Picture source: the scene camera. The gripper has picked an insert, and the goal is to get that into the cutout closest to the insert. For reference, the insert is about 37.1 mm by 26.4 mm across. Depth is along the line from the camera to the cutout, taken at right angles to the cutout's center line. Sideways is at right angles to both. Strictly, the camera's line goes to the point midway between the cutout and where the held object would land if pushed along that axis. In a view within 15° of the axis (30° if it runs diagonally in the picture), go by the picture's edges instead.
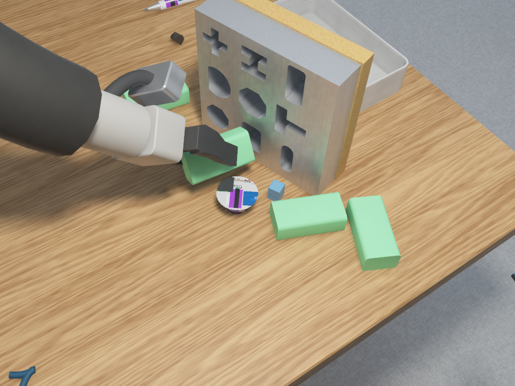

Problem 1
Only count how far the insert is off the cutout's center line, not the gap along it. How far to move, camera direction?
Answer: 5.4 mm away from the camera.

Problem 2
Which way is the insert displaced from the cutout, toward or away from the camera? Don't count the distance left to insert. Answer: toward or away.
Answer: toward

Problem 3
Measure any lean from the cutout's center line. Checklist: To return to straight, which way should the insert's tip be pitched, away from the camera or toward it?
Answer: The tip should be pitched 12° away from the camera.

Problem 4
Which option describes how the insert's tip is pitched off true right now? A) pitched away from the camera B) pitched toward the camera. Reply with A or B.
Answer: B

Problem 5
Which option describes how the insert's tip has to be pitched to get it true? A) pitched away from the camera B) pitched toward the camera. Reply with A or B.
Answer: A

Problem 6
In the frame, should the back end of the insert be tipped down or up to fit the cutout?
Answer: down

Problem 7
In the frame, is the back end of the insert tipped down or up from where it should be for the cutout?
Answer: up

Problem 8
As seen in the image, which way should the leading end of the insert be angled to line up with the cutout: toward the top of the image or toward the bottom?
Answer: top
